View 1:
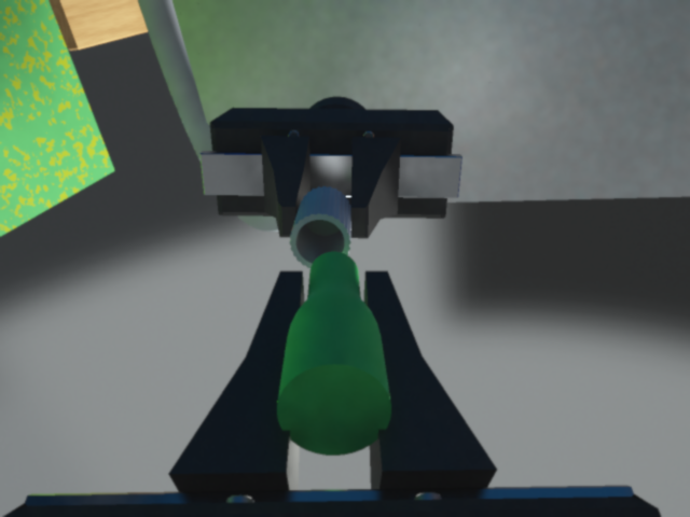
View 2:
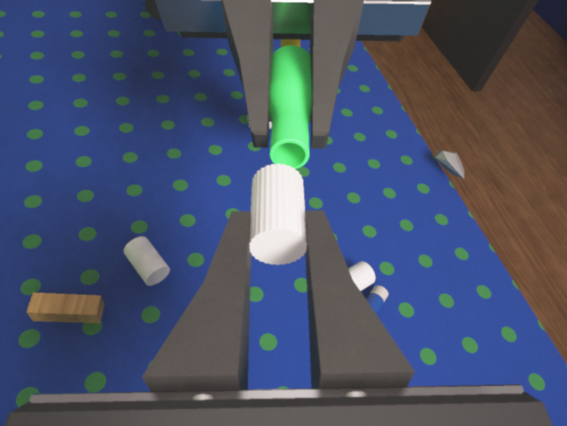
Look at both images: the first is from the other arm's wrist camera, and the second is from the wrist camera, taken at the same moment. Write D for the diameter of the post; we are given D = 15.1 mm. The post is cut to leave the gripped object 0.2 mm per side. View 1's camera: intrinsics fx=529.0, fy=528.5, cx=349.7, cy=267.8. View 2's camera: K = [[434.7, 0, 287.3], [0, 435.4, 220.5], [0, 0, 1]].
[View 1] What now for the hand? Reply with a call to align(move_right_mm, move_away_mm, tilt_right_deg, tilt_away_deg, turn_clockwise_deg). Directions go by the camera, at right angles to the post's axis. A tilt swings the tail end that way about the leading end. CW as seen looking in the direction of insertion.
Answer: align(4.6, 6.9, -2, 0, 0)
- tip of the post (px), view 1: x=334, y=273
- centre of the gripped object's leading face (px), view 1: x=320, y=242
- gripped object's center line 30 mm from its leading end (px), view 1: x=325, y=212
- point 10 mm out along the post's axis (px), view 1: x=334, y=260
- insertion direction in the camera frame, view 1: [0.03, 0.41, -0.91]
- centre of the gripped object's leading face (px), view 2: x=277, y=183
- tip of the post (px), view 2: x=289, y=155
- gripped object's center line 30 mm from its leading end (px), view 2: x=278, y=244
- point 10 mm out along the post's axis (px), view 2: x=289, y=172
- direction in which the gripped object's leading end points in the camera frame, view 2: [-0.02, -0.75, 0.66]
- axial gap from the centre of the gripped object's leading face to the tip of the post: 0.83 cm
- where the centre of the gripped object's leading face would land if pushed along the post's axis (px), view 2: x=278, y=168
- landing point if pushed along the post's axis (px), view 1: x=319, y=252
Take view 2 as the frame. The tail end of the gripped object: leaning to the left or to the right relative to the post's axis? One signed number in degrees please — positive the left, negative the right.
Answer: -2
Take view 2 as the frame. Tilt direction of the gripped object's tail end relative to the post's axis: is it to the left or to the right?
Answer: right
